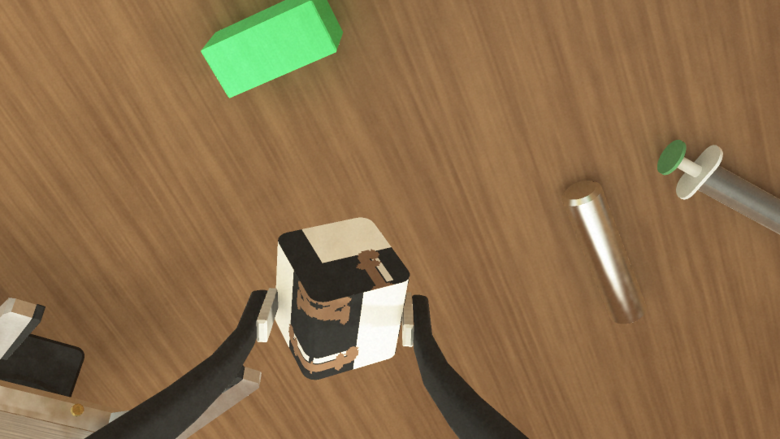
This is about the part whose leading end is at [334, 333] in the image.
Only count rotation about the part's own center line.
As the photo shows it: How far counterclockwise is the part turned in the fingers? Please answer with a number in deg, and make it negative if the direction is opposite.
27

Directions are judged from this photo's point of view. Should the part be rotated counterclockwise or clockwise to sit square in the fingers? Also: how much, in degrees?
27° clockwise
